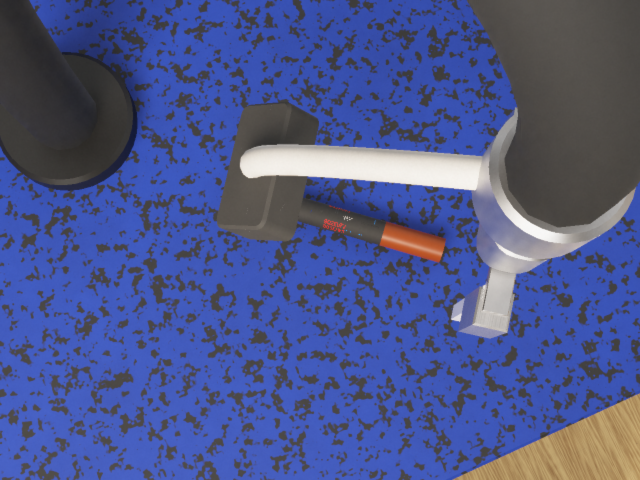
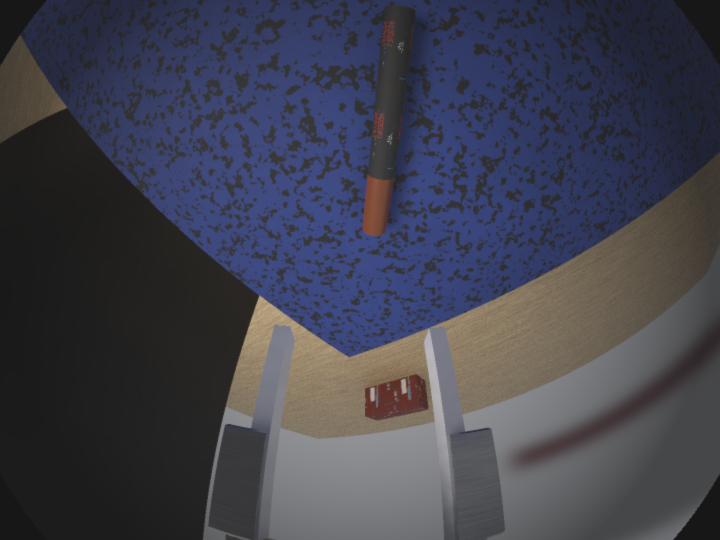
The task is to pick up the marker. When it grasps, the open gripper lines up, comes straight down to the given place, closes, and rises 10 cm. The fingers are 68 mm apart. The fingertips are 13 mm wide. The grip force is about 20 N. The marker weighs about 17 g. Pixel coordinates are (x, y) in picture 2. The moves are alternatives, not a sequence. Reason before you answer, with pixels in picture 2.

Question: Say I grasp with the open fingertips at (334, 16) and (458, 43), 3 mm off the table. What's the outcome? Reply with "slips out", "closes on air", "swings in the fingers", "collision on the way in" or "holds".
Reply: Way in: clear.
The fingers overlap it by 13 mm from their tips.
Width at the pads: 16 mm
Once gripped, the pads press on it head-on.
Weight: about 17 g
Center of mass: (386, 127), 62 mm horizontally from the middle of where it's gripped
The pads can hold that.
Answer: holds

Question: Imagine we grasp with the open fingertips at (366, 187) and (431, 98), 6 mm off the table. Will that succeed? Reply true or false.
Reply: Way in: a finger hits the marker at (375, 198).
Answer: false

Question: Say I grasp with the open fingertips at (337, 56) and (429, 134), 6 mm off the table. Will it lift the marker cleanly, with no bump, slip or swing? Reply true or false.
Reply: Way in: clear.
The fingers overlap it by 10 mm from their tips.
Width at the pads: 29 mm
Once gripped, the pads press on it head-on.
Weight: about 17 g
Center of mass: (386, 127), 18 mm horizontally from the middle of where it's gripped
The pads can hold that.
Answer: true

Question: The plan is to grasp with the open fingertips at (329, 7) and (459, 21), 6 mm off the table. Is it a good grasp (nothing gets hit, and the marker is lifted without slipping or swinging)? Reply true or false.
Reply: Way in: clear.
The fingers overlap it by 10 mm from their tips.
Width at the pads: 15 mm
Once gripped, the pads press on it head-on.
Weight: about 17 g
Center of mass: (386, 127), 68 mm horizontally from the middle of where it's gripped
The pads can hold that.
Answer: true

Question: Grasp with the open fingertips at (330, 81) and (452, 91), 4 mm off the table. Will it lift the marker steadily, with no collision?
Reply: Way in: clear.
The fingers overlap it by 12 mm from their tips.
Width at the pads: 16 mm
Once gripped, the pads press on it head-on.
Weight: about 17 g
Center of mass: (386, 127), 26 mm horizontally from the middle of where it's gripped
The pads can hold that.
Answer: Yes.

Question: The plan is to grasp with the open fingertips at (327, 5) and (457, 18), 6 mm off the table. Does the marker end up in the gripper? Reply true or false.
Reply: Way in: clear.
The fingers overlap it by 10 mm from their tips.
Width at the pads: 15 mm
Once gripped, the pads press on it head-on.
Weight: about 17 g
Center of mass: (386, 127), 69 mm horizontally from the middle of where it's gripped
The pads can hold that.
Answer: true
